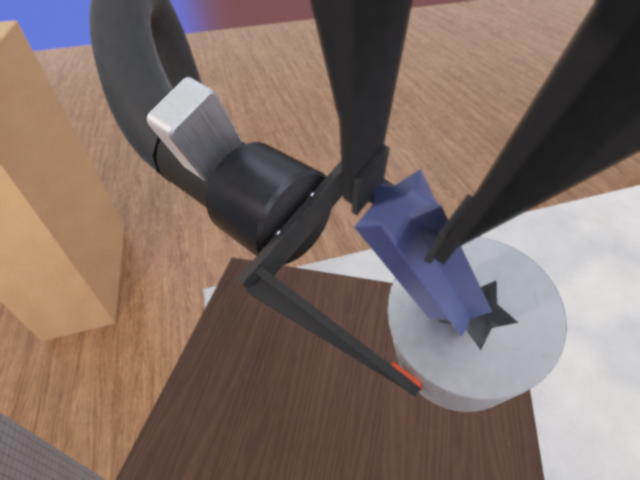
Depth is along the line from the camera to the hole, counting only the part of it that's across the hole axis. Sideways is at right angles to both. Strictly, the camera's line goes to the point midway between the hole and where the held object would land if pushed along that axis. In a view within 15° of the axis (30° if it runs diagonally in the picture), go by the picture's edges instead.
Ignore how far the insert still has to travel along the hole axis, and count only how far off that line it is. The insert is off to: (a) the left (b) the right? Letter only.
a

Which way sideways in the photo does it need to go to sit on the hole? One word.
right

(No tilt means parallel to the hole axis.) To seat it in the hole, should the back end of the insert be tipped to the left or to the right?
right

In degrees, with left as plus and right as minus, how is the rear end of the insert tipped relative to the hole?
+18°
